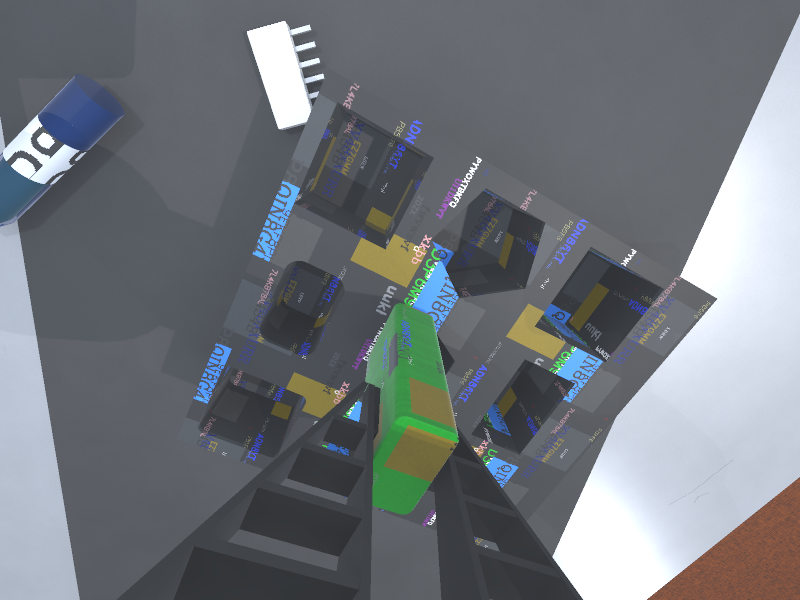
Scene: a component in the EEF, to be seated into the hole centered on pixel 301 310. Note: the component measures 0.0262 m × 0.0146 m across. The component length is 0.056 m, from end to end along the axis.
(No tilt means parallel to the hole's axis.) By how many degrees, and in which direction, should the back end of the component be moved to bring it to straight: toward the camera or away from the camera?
3°, toward the camera
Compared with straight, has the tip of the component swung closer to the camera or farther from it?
closer
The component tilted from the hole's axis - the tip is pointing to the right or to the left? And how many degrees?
right, 1°
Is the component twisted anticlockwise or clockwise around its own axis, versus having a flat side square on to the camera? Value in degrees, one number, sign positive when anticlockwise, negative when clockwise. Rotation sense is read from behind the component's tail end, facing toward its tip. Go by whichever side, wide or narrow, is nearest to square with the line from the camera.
-27
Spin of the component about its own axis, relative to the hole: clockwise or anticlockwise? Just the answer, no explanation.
anticlockwise
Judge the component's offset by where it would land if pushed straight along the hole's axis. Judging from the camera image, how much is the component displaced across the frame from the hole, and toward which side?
34.8 mm toward the right
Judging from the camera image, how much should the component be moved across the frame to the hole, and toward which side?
34.8 mm toward the left
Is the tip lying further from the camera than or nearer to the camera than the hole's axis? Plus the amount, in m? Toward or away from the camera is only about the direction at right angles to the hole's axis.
further, 0.0036 m
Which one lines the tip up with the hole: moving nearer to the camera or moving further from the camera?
nearer
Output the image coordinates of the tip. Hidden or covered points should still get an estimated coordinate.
(400, 340)
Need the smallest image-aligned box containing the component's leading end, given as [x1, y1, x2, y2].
[365, 300, 436, 376]
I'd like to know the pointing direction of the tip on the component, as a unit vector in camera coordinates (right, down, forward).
[-0.02, -0.40, 0.91]
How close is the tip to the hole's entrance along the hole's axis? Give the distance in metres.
0.0023 m
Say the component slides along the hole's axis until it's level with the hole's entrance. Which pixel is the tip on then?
(399, 337)
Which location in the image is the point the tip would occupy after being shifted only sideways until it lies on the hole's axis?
(300, 312)
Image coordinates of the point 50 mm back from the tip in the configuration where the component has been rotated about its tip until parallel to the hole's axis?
(408, 441)
